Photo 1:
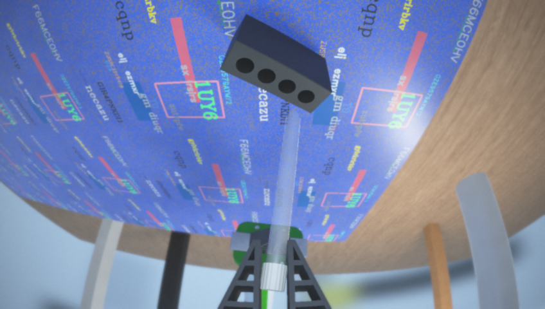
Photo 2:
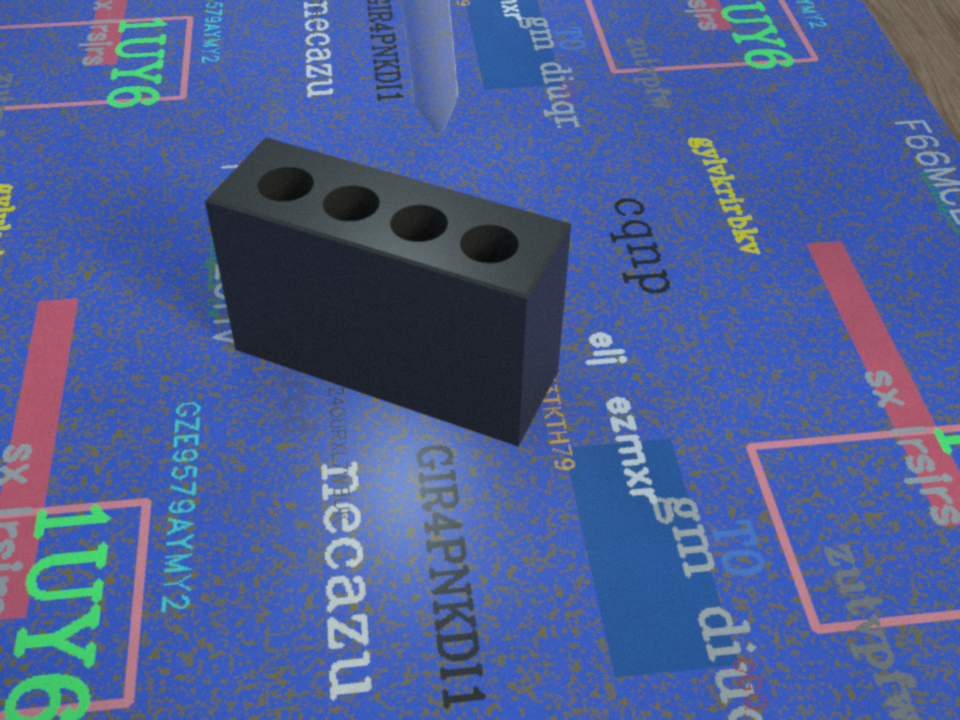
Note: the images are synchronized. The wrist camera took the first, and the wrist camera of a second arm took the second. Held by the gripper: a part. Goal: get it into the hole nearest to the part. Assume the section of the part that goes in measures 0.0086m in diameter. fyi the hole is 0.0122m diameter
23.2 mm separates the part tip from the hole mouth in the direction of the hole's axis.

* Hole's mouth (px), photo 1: x=287, y=86
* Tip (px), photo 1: x=294, y=109
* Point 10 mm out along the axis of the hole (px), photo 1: x=286, y=95
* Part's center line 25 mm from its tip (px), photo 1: x=290, y=141
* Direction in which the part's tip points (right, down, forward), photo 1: [0.13, -0.82, 0.55]
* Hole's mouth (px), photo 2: x=419, y=223
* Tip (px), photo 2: x=439, y=128
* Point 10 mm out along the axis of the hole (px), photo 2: x=417, y=185
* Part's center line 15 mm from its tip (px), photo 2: x=432, y=64
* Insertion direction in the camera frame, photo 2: [-0.01, 0.68, 0.73]
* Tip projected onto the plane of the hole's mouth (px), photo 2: x=440, y=220
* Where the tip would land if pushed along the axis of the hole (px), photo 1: x=293, y=86
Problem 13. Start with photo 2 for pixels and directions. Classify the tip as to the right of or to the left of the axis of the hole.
Right
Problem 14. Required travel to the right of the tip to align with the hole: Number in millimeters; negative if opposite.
-4.6
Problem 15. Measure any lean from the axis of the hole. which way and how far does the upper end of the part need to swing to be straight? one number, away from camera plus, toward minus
+3°
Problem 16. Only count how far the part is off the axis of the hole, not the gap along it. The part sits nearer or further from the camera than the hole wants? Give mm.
Further, 0.6 mm.
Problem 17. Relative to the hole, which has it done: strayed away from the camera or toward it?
away
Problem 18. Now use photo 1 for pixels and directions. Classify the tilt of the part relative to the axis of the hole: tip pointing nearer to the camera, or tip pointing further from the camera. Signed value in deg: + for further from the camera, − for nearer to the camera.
-3
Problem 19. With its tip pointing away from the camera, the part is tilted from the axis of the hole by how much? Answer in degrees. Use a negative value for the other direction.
-3
